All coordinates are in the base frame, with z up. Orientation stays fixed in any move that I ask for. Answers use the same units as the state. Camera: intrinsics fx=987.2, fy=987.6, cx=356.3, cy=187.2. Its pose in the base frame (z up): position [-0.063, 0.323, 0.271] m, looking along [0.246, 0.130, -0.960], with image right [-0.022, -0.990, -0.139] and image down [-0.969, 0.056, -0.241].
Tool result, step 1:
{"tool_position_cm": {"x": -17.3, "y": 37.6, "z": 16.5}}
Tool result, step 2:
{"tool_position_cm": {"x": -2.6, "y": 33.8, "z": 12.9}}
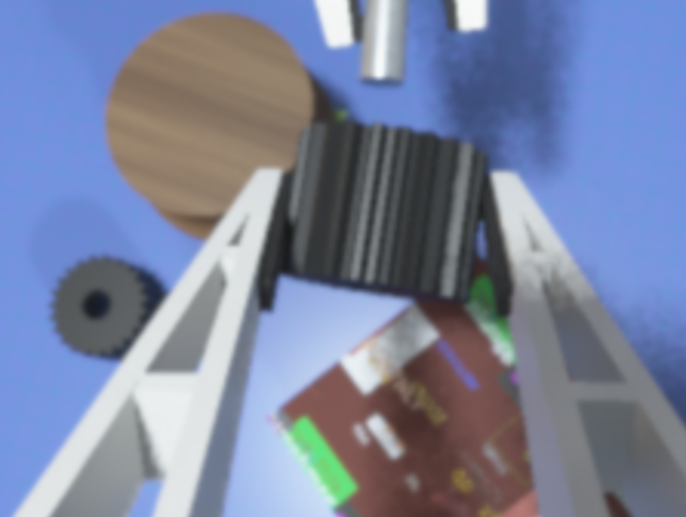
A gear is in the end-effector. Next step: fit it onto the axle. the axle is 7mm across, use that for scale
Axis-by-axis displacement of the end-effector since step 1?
{"x": 14.7, "y": -3.8, "z": -3.6}
